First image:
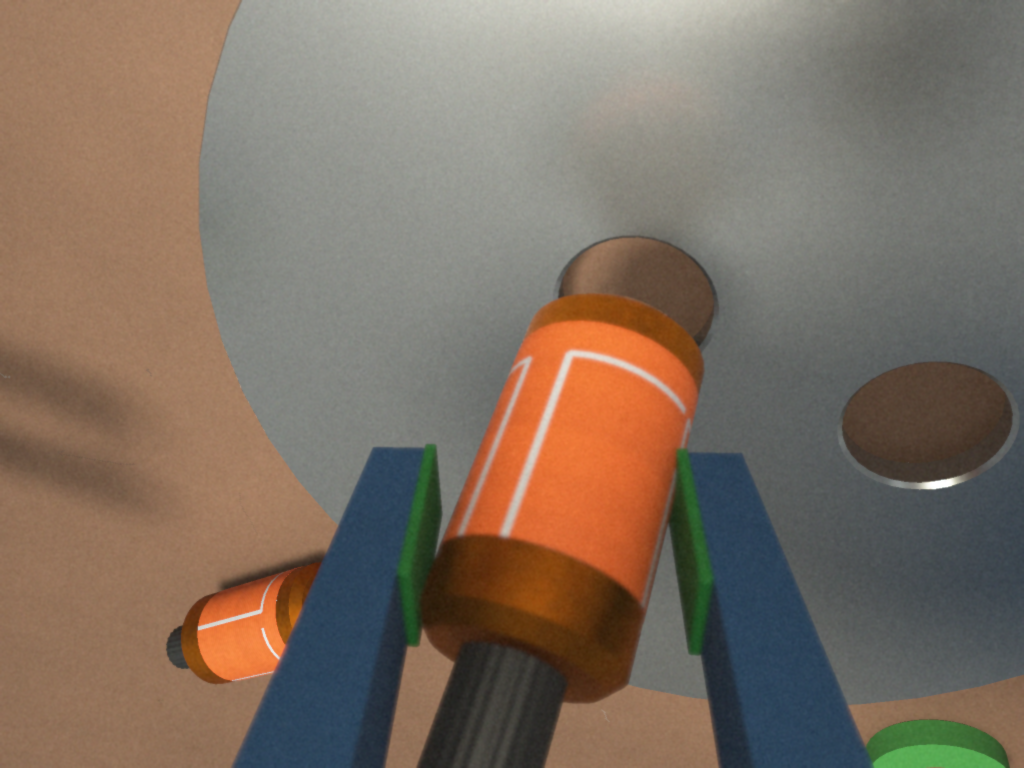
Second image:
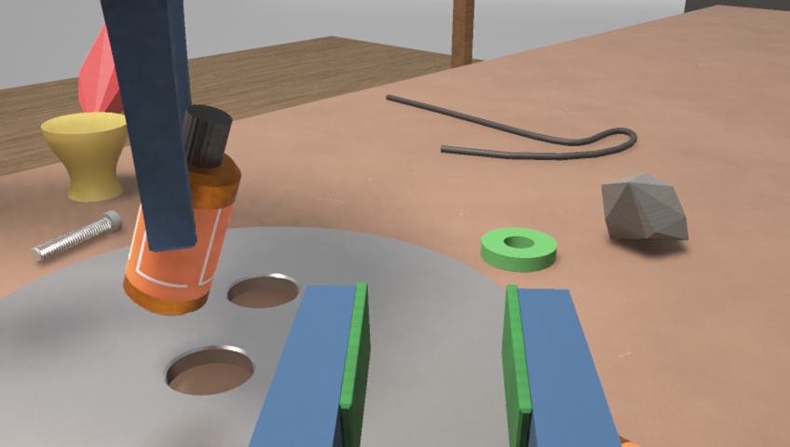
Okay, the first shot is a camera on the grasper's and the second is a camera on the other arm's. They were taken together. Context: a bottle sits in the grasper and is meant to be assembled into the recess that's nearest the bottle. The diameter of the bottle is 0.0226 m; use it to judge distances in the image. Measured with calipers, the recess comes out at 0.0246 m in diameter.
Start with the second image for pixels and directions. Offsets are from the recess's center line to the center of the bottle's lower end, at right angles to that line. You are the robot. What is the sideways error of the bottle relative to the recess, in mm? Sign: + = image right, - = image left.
-10 mm

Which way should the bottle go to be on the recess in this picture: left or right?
right

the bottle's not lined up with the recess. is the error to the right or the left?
to the left

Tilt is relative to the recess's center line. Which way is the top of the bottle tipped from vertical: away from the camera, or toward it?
toward

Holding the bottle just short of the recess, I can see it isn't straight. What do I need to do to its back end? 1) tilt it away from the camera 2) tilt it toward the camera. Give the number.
1

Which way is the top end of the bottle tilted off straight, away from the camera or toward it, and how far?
Toward the camera, 9 degrees

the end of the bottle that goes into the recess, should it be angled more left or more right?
right

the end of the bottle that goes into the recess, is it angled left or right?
left

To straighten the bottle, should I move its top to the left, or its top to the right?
Top to the left
